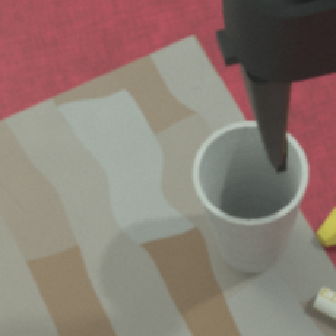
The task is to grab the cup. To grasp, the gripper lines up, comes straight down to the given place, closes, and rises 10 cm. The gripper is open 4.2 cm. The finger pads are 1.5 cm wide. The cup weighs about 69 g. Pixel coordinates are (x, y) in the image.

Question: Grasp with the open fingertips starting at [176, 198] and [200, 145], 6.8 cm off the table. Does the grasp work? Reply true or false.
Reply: false
